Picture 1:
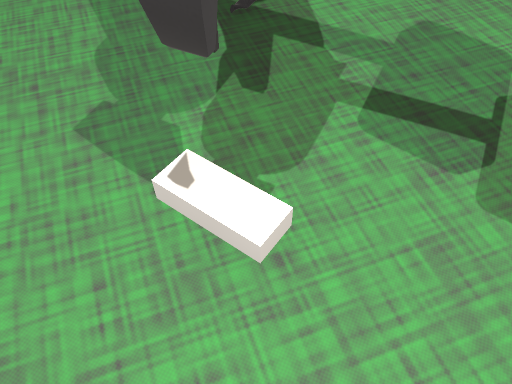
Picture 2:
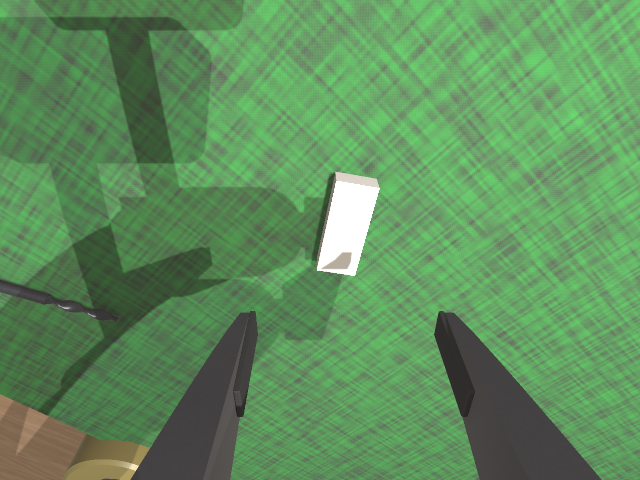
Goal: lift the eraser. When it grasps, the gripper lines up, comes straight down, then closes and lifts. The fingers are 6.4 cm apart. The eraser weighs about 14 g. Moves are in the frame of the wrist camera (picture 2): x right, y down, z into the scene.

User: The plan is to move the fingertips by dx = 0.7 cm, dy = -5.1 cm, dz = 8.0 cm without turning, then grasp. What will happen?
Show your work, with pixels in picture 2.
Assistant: Open fingertips: [291, 201] and [407, 201]
Their height above the table: 1.0 cm
Way in: clear.
The fingers overlap it by 0.3 cm from their tips.
Width at the pads: 2.4 cm
Once gripped, the pads press on it about 5° from head-on.
Weight: about 14 g
Center of mass: [345, 226], 1.8 cm horizontally from the middle of where it's gripped
The pads can hold that.
Answer: It's held firmly, and lifts cleanly.

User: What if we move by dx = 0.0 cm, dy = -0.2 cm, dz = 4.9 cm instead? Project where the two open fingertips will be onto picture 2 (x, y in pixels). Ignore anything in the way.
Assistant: [272, 298] and [406, 298]

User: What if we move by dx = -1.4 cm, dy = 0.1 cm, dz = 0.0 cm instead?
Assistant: [217, 325] and [396, 325]

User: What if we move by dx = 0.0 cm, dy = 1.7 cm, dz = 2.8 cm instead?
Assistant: [267, 348] and [417, 348]

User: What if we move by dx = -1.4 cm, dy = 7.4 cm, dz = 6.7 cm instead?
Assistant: [249, 439] and [372, 439]

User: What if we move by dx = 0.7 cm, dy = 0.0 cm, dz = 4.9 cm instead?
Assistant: [288, 301] and [422, 302]

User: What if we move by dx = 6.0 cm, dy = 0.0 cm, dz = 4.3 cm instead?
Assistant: [401, 303] and [539, 304]

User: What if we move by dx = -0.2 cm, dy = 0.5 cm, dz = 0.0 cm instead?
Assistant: [252, 336] and [431, 336]
